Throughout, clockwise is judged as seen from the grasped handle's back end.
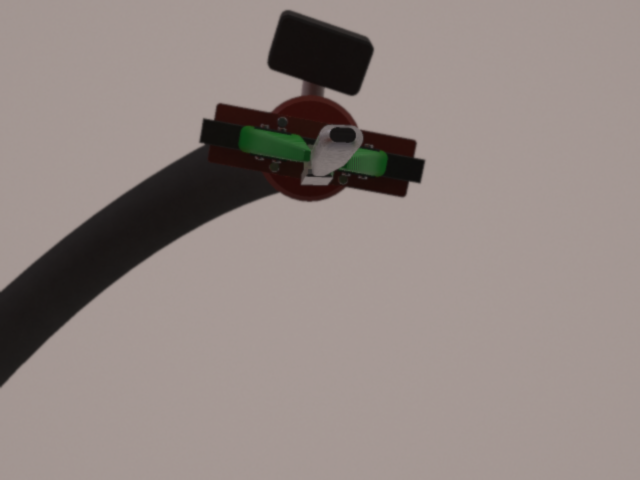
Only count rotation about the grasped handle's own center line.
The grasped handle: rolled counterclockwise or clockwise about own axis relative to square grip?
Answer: Clockwise
